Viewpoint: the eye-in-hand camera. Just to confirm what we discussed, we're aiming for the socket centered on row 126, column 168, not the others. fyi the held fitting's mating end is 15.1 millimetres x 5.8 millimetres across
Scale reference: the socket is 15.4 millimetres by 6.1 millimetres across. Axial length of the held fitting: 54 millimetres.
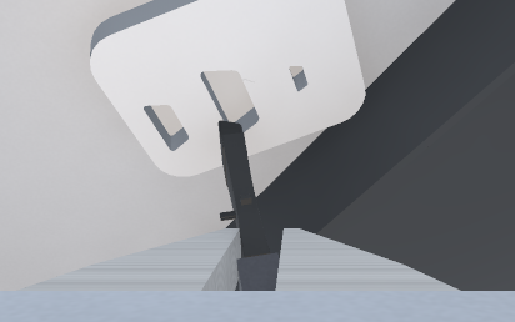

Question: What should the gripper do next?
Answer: Tilt the held fitting's rear end 5.1° towards the camera, pivoting on its tip. Roll it 17.4° counterclockwise, as seen from its rear end. Shift the held fitting 14.9 mm left and 5.9 mm towards the camera. Then push it straight in.

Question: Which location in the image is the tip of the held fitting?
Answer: (231, 139)

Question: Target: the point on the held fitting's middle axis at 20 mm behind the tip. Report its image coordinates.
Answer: (243, 199)

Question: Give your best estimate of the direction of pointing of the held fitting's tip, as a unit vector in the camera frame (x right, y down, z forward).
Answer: [-0.21, -0.80, 0.56]

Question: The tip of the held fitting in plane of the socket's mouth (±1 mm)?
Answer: Yes

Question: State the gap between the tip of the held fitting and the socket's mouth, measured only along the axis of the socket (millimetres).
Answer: 0.8

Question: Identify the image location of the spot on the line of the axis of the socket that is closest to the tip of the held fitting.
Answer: (169, 128)

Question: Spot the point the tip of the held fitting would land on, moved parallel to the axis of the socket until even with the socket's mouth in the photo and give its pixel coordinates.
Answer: (230, 137)
